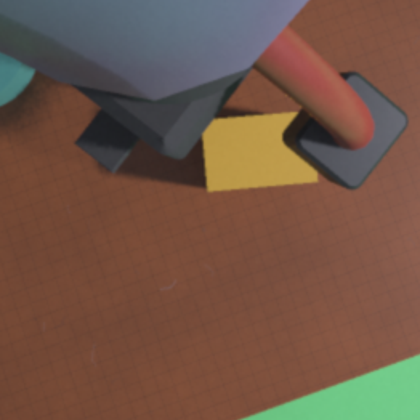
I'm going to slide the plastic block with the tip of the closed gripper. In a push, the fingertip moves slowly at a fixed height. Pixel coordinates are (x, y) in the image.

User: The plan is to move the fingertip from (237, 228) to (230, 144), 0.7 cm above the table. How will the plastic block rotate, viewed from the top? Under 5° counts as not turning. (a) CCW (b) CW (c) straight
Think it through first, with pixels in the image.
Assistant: In the image, it goes mostly up.
The center of mass is at (256, 152).
The push's line passes left of the center of mass.
Pushing up, left of the center of mass, turns it clockwise.
Answer: b
